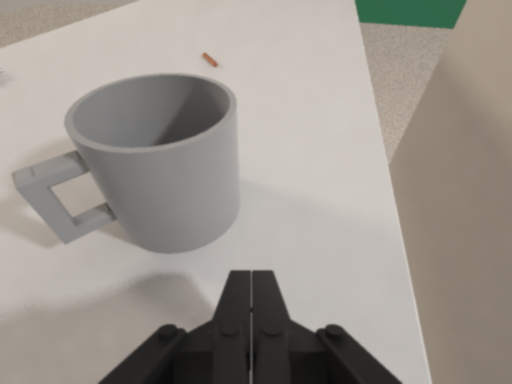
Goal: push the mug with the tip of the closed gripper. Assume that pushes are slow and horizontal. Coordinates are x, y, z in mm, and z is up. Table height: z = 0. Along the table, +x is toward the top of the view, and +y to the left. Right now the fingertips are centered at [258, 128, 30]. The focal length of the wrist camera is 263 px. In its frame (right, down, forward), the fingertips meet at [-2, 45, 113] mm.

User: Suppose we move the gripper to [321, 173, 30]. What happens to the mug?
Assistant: It slides along with almost no turn.

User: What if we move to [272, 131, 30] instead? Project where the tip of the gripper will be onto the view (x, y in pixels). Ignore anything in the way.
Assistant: [245, 267]

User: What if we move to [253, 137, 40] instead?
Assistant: [227, 297]
